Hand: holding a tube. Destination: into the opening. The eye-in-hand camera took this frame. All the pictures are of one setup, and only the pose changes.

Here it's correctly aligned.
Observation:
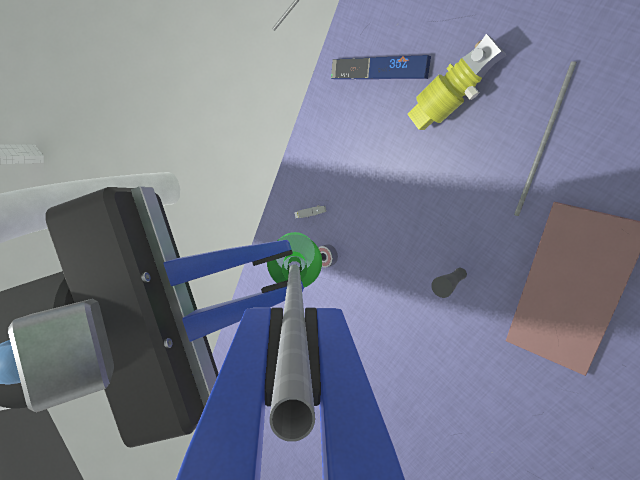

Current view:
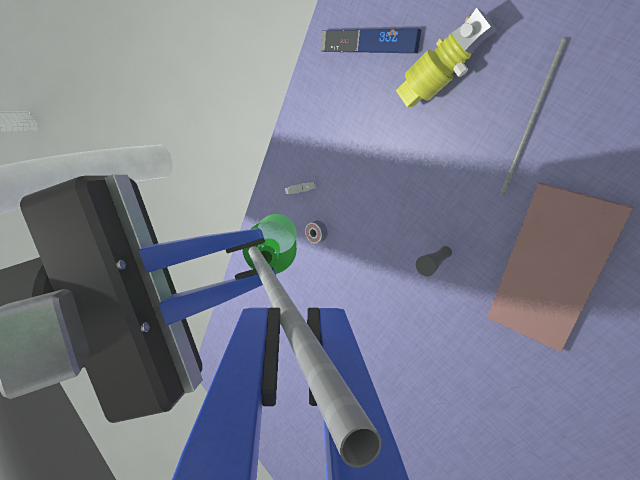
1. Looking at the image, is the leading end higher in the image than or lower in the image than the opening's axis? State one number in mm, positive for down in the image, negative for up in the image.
-4.5
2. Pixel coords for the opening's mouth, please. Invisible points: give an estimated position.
(264, 257)
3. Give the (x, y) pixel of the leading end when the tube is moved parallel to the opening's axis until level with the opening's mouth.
(256, 248)
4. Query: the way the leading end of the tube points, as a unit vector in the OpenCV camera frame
[-0.24, -0.12, 0.96]

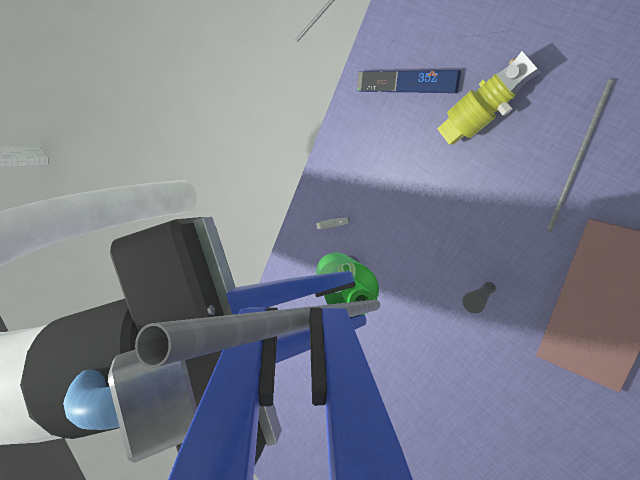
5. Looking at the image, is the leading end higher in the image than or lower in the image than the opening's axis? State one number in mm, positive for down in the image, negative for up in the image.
-0.2
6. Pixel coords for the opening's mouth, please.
(361, 302)
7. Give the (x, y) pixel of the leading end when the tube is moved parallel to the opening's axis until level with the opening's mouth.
(371, 301)
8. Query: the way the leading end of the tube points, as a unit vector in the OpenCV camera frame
[0.31, 0.13, 0.94]

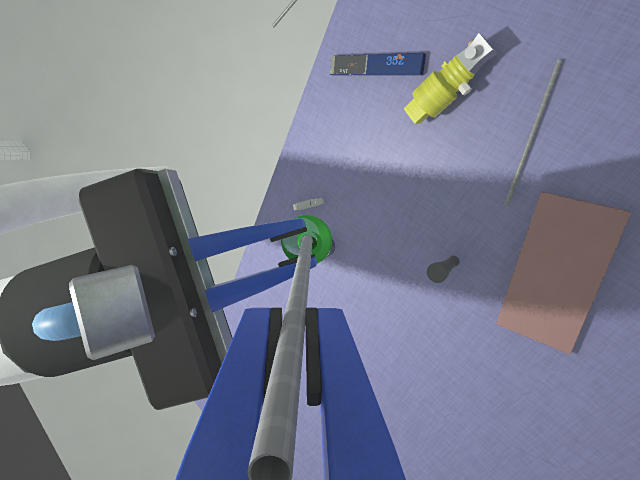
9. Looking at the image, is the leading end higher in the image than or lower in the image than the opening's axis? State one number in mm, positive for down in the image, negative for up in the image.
-2.2
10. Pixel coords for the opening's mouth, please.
(310, 243)
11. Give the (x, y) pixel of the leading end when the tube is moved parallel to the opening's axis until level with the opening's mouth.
(304, 238)
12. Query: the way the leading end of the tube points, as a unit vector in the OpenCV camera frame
[0.00, -0.17, 0.99]

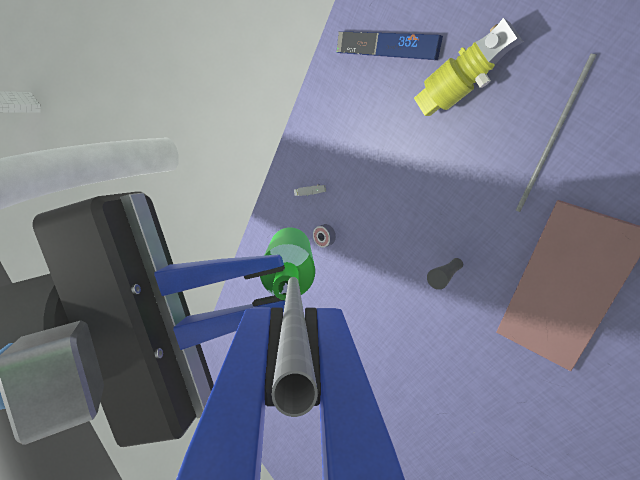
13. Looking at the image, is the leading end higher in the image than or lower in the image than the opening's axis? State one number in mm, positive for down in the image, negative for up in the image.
-3.0
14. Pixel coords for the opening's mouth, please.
(285, 287)
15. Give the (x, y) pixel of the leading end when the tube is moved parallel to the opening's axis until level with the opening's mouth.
(293, 281)
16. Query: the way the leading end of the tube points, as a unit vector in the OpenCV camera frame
[-0.07, 0.03, 1.00]

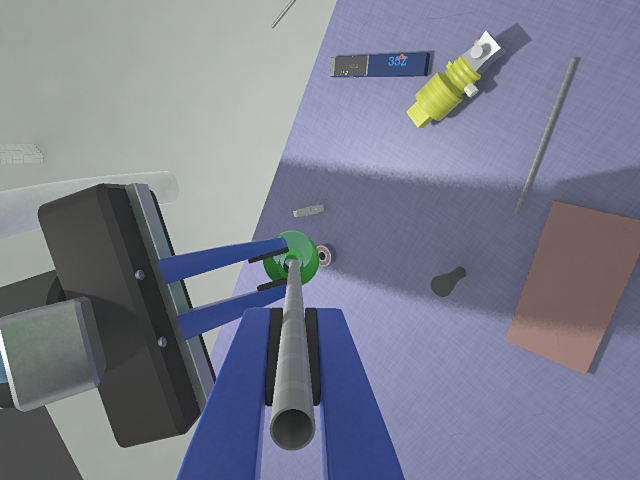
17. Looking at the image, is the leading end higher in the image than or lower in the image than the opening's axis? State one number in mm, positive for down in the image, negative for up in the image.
-0.8
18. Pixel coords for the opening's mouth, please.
(290, 266)
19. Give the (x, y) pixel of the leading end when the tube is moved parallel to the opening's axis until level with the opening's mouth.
(294, 264)
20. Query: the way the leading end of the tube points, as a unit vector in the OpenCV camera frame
[-0.06, -0.06, 1.00]

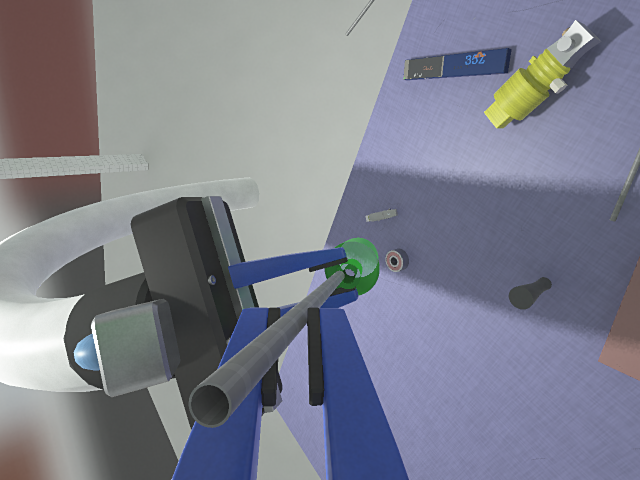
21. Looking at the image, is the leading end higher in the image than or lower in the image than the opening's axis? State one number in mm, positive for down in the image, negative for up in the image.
-0.9
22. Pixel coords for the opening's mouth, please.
(347, 276)
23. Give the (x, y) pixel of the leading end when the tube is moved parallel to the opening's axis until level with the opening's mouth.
(340, 274)
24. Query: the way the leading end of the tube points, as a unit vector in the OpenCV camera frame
[0.15, 0.00, 0.99]

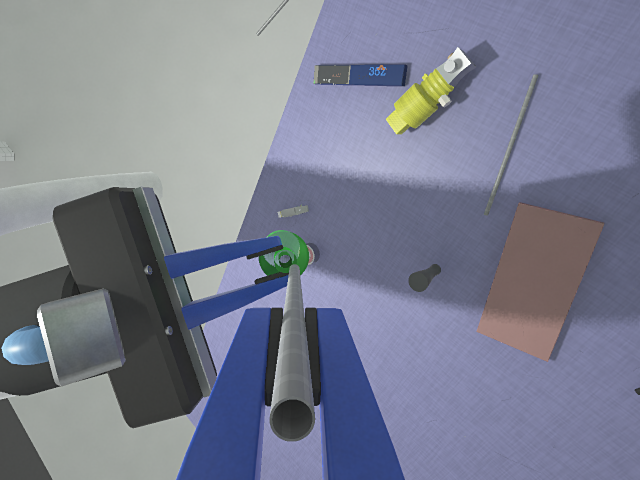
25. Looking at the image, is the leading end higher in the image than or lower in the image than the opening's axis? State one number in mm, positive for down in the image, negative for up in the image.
+1.6
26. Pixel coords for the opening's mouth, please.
(285, 261)
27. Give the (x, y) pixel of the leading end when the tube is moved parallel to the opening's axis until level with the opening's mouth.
(292, 264)
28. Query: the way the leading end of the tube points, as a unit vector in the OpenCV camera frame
[-0.06, -0.03, 1.00]
